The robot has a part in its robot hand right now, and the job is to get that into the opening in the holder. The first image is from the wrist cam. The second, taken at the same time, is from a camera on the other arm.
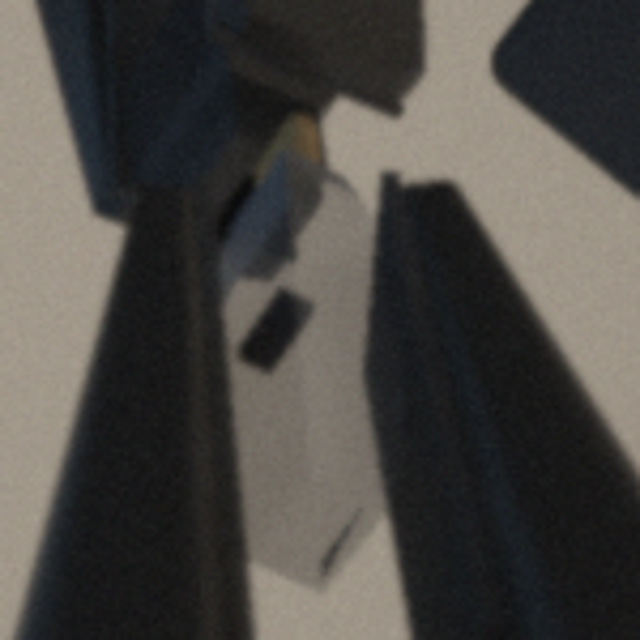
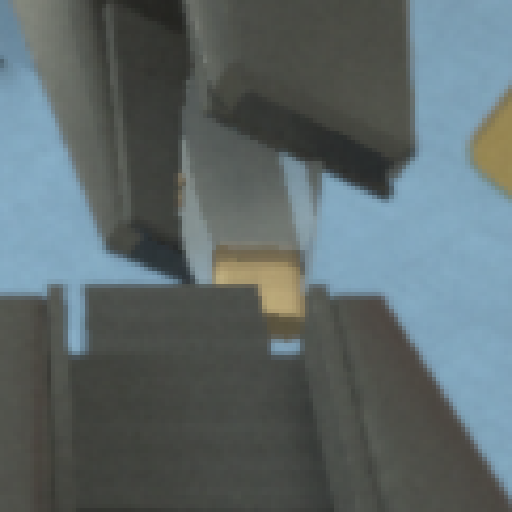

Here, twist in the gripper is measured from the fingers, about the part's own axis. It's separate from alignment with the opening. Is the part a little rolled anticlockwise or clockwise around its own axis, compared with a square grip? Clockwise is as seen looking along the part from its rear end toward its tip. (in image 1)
Clockwise
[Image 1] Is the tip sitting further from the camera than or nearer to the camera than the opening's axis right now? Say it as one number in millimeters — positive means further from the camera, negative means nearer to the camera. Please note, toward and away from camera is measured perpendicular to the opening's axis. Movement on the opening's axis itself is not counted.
-5.2
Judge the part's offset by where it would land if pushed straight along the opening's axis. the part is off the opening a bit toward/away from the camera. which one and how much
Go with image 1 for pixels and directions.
toward, 5.2 mm
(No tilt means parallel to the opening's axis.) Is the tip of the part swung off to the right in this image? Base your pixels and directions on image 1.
Yes.
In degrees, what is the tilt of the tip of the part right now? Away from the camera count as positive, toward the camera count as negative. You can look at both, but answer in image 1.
+8°
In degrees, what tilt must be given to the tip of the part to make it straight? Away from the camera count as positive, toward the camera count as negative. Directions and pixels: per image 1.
-8°
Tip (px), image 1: (285, 149)
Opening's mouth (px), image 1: (243, 209)
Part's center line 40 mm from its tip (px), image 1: (314, 512)
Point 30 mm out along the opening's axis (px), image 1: (279, 513)
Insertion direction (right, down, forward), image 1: [0.01, -0.59, 0.80]
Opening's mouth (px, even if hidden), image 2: (167, 328)
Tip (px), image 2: (260, 327)
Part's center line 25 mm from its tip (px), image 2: (249, 161)
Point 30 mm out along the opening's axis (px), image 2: (139, 97)
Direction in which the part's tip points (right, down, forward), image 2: [-0.09, 0.51, -0.86]
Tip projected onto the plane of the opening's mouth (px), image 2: (261, 331)
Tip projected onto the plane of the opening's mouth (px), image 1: (284, 145)
